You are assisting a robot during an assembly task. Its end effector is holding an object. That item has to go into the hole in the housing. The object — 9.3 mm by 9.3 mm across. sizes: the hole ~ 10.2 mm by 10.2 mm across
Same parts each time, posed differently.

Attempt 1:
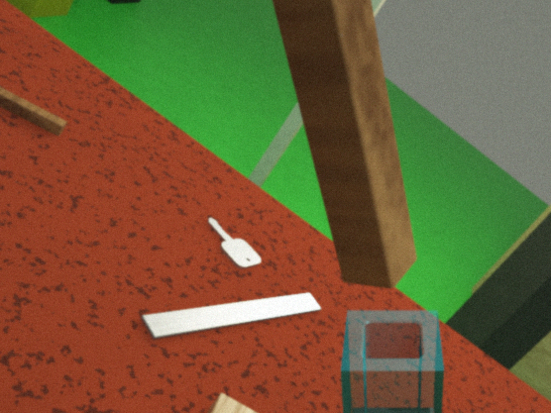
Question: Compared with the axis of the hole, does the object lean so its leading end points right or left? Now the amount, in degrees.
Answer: Right, 10 degrees
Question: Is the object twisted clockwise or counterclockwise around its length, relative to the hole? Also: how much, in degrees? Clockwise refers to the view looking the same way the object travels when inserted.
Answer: Clockwise, 27 degrees
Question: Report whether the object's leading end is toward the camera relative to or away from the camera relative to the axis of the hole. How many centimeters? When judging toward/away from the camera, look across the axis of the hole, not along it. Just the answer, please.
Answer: Toward, 0.22 cm
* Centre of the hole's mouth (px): (392, 338)
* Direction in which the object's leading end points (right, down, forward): [0.17, 0.86, 0.49]

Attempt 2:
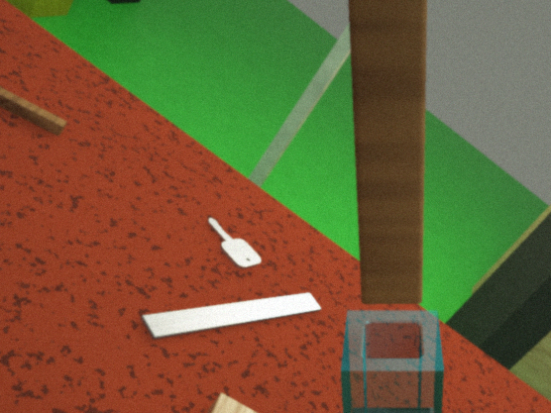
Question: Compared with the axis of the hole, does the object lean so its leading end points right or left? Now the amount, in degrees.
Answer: Right, 1 degree
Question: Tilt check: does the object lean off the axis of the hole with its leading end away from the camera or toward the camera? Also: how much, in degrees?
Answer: 0 degrees
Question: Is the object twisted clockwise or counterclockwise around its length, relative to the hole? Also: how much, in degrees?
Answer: 0 degrees
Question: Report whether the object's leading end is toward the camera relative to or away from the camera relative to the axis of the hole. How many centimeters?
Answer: Toward, 0.47 cm
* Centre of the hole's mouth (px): (392, 338)
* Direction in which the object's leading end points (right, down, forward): [0.01, 0.87, 0.49]

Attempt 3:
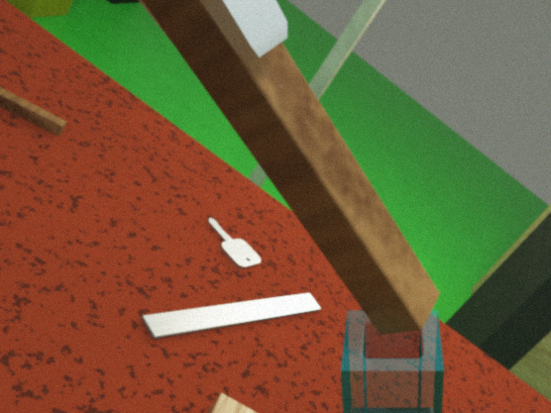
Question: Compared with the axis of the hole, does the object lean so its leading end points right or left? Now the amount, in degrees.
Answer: Right, 29 degrees
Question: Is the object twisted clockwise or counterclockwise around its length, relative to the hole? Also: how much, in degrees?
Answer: Clockwise, 26 degrees
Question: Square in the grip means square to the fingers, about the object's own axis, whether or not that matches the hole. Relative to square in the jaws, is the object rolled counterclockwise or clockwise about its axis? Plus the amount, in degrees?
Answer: Counterclockwise, 21 degrees
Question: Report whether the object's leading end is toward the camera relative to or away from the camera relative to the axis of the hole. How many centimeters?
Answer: Away, 0.09 cm
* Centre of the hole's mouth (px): (392, 338)
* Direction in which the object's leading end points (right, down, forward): [0.49, 0.76, 0.42]

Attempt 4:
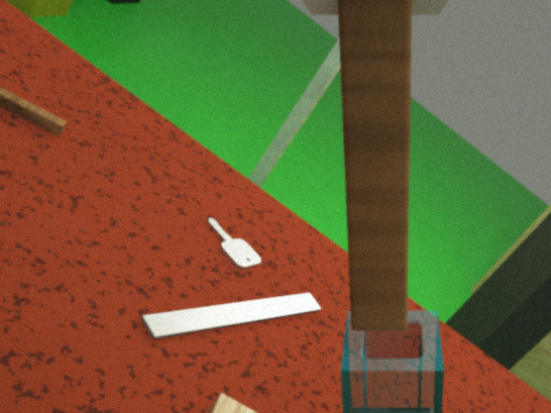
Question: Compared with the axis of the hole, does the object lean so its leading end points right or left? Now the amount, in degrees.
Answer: 0 degrees
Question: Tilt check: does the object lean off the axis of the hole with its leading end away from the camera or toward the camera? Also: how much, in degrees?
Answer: 0 degrees
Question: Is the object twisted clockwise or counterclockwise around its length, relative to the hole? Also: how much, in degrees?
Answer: 0 degrees
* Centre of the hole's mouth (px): (392, 338)
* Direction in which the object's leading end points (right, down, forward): [0.00, 0.87, 0.49]

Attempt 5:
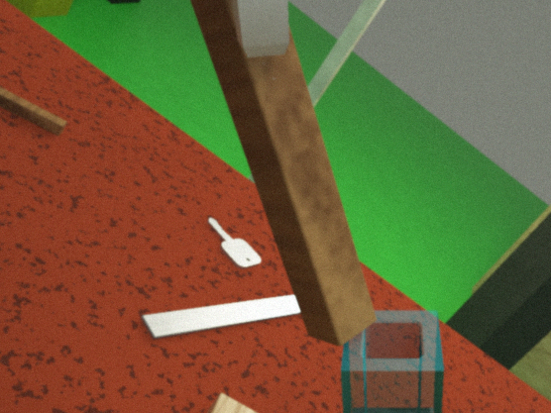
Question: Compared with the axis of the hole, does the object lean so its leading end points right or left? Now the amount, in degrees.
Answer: Right, 14 degrees
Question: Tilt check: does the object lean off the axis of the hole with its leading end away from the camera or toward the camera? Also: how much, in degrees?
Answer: Toward, 8 degrees
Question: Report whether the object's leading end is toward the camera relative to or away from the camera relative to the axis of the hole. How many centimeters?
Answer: Away, 0.16 cm
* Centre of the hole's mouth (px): (392, 338)
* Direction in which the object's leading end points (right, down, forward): [0.24, 0.89, 0.38]

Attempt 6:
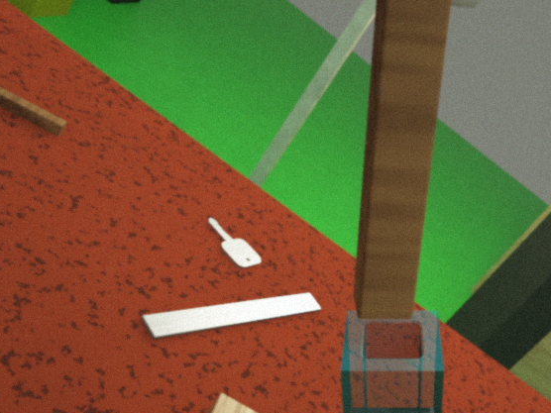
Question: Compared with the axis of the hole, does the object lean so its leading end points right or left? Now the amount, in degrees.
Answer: Left, 5 degrees
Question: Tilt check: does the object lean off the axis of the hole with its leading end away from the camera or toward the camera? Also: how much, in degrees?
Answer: Toward, 7 degrees
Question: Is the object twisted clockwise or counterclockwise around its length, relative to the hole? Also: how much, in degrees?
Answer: Counterclockwise, 8 degrees
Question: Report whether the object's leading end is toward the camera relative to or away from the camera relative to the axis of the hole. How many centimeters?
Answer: Away, 0.11 cm
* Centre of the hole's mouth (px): (392, 338)
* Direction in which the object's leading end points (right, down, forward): [-0.09, 0.92, 0.39]

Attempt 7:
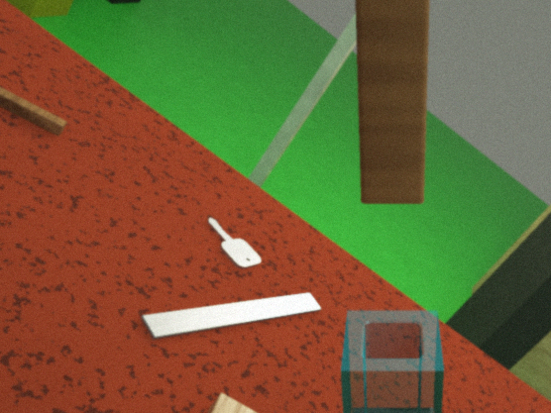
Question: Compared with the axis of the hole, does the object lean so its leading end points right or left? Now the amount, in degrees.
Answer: 0 degrees
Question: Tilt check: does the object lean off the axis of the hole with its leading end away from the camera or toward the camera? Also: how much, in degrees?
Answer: 0 degrees
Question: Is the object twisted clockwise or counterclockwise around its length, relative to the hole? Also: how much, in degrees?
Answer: 0 degrees
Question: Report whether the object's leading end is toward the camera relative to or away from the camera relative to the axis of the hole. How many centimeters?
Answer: 0.00 cm
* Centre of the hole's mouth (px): (392, 338)
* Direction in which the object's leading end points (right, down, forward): [0.00, 0.87, 0.49]
